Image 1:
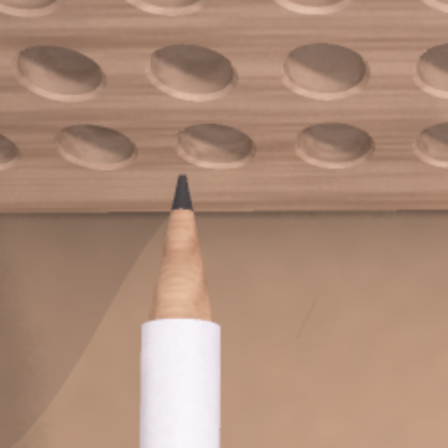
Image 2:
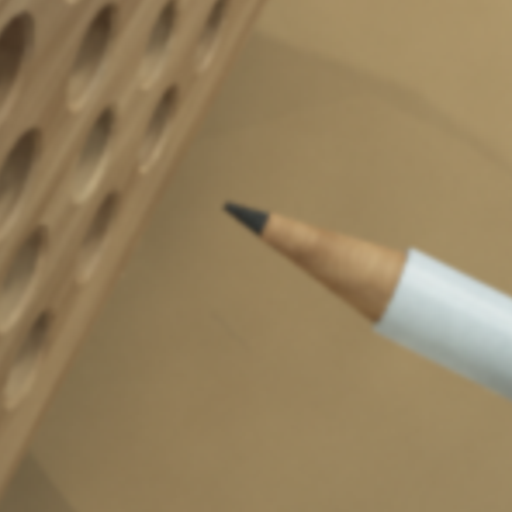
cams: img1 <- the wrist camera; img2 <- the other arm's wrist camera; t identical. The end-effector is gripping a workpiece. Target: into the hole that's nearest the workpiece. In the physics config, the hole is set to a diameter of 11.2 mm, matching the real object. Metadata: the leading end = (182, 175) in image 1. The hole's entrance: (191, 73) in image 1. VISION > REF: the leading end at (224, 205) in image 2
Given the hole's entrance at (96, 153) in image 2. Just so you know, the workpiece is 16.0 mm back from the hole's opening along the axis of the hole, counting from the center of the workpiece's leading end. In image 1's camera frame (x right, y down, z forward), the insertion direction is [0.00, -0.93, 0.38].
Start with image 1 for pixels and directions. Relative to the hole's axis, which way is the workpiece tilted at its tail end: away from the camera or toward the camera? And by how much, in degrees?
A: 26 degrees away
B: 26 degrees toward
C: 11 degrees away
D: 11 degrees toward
C
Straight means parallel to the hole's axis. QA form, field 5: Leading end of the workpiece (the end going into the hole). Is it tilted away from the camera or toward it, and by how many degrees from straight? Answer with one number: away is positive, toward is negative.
-11°
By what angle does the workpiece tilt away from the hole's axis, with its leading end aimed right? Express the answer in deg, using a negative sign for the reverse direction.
-4
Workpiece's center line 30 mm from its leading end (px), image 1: (180, 404)
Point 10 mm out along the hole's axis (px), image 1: (186, 136)
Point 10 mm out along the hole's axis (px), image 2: (175, 185)
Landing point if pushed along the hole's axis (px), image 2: (96, 153)
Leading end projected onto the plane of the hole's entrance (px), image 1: (191, 73)
